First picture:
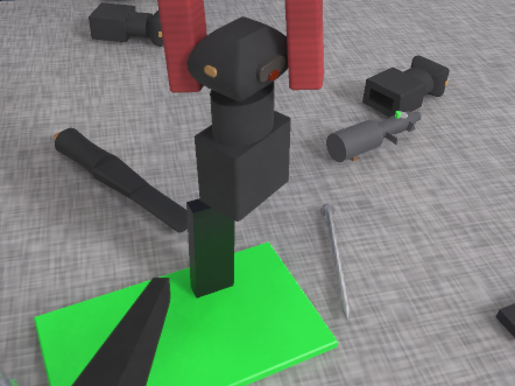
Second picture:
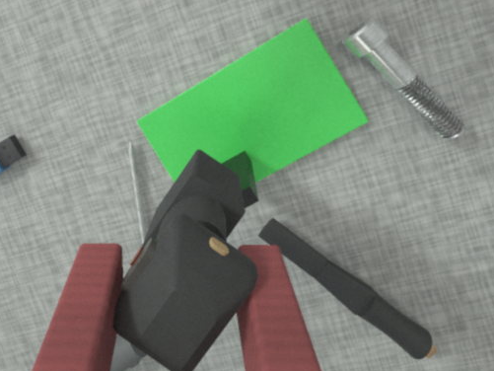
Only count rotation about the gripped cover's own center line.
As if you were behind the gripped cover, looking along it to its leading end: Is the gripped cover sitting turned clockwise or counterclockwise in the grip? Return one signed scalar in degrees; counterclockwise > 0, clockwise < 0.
-32.3

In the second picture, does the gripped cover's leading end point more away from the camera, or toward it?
Away
